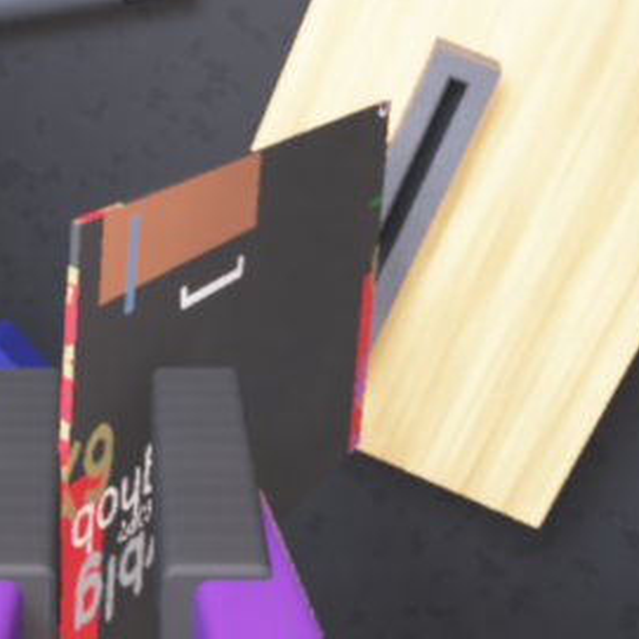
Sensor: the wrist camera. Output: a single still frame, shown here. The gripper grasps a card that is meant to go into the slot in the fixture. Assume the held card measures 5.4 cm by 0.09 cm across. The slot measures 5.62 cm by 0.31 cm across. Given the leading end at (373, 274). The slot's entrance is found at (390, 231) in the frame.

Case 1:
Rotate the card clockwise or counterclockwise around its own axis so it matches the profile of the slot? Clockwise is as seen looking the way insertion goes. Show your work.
Across its leading end, its midline runs from (358, 433) to (388, 107)
Matched to the slot, that would run from (309, 411) to (442, 125)
So it's rolled about 19° counterclockwise
Answer: Clockwise

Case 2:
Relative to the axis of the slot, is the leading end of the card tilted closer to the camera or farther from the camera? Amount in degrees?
Farther, 7°

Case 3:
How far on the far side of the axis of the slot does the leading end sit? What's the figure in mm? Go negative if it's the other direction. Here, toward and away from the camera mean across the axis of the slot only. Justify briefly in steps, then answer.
Leading end at (373, 274), slot at (390, 231)
Gap along the axis ≈ 22.0 mm
Pushed straight in, it lands at (379, 220)
Its miss has a component of 9.6 px closer to the camera
Scale that way ≈ 5.59 px/mm
Offset = 9.6 / 5.59 = 1.7 mm
Answer: -1.7

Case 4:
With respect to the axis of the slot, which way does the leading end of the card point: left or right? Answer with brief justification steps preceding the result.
Leading end at (373, 274)
50 mm back along its center line: (227, 378)
If it were straight, that would be at (354, 452)
The difference has a component of 134.0 px left
At about 8.69 px/mm, that's 134.0 / 8.69 = 15.4 mm
Its tail end leans asin(15.4 / 50) = 18° that way, so its leading end points right
Answer: Right

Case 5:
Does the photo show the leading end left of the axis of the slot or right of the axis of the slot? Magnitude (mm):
Left, 2.1 mm

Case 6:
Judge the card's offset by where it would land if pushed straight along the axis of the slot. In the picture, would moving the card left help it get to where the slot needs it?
No

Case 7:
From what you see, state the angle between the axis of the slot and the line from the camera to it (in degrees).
22°

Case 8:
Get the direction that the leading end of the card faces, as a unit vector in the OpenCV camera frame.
[0.52, -0.11, 0.85]

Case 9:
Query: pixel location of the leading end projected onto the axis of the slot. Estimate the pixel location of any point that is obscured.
(386, 286)

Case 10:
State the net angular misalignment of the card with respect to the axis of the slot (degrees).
19°

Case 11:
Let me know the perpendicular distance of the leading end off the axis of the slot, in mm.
2.7 mm
